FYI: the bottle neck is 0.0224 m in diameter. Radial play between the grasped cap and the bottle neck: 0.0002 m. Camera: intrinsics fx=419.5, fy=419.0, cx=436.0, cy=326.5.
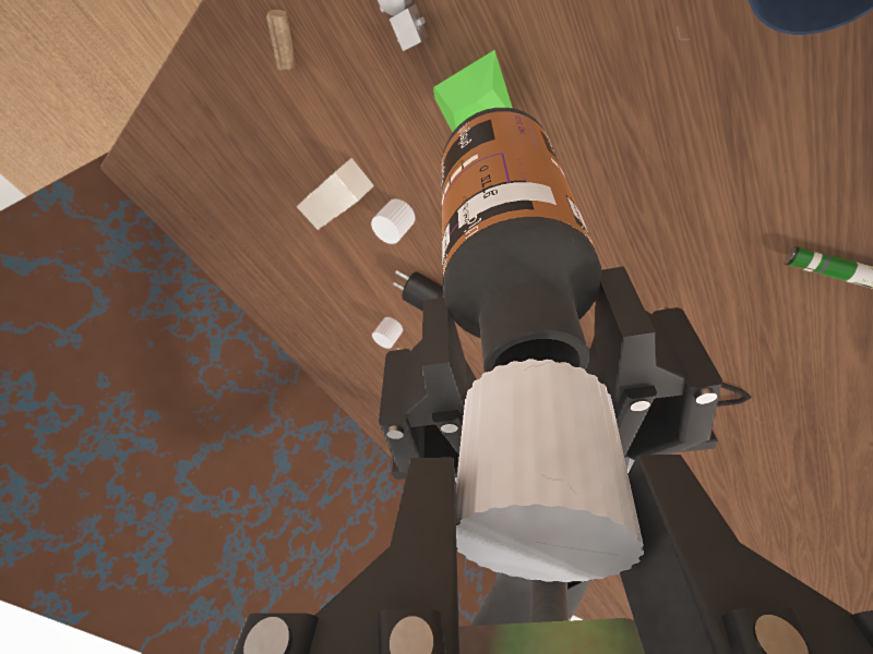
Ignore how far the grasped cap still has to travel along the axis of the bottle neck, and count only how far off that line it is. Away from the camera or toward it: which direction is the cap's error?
Toward the camera.
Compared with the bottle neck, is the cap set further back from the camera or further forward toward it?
Further forward
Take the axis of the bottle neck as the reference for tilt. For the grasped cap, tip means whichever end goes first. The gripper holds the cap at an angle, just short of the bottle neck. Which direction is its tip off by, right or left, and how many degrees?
Right, 6 degrees
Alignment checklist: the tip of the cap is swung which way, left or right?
right
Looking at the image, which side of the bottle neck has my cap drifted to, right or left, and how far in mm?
Left, 2 mm
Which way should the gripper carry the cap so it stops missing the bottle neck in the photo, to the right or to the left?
It should carry it to the right.
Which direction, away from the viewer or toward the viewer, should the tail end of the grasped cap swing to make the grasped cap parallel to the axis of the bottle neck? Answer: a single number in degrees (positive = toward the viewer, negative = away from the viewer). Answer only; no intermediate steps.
-7
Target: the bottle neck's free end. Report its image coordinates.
[536, 366]
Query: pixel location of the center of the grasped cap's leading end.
[535, 408]
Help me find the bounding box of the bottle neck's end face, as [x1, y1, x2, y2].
[485, 333, 587, 394]
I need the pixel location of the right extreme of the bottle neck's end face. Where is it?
[587, 358]
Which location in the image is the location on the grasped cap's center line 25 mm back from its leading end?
[542, 544]
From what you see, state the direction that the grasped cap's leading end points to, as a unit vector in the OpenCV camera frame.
[0.13, -0.66, 0.74]
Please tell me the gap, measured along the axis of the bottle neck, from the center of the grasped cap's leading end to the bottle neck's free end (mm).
12 mm
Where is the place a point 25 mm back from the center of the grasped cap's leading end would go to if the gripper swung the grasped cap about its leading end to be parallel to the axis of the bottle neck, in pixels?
[562, 550]
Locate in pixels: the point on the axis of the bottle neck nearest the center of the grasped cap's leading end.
[545, 414]
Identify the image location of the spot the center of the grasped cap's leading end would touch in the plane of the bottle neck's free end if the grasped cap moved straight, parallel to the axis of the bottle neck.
[527, 360]
